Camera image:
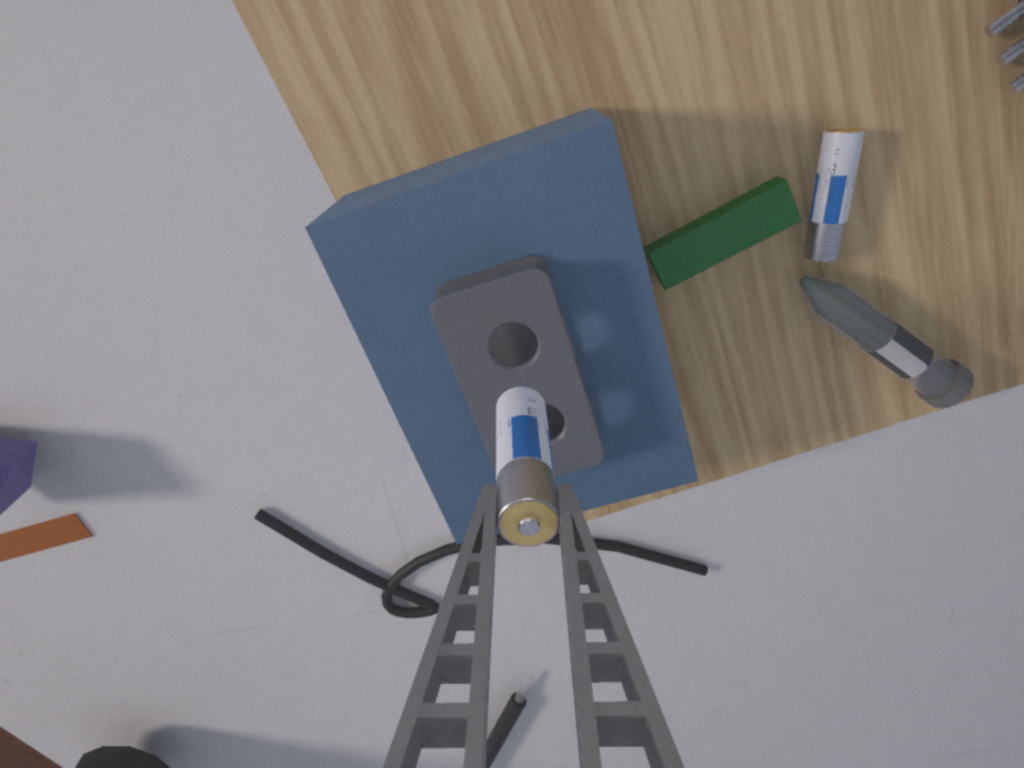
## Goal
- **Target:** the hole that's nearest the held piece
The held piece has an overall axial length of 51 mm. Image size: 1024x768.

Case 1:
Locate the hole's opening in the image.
[514, 346]

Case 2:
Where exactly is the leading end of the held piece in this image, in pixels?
[520, 407]

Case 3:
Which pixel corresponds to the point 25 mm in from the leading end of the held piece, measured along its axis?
[524, 458]

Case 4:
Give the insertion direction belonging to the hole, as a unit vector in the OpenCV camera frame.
[0.00, -0.46, 0.89]

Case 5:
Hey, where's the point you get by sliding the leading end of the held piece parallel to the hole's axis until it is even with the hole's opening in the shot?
[519, 359]

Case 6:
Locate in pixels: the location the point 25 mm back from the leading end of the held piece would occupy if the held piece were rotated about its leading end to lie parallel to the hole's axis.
[522, 454]

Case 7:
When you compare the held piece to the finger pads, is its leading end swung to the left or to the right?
left

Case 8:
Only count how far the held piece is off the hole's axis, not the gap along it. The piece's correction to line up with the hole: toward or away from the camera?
Toward

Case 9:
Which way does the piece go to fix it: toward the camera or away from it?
Toward the camera, 5 mm.

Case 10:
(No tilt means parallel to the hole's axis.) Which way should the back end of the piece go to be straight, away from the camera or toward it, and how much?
Toward the camera, 2.4 degrees.

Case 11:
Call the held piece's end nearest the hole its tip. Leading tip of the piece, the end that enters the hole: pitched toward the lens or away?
Toward the lens

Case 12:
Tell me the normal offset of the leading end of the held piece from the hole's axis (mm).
5
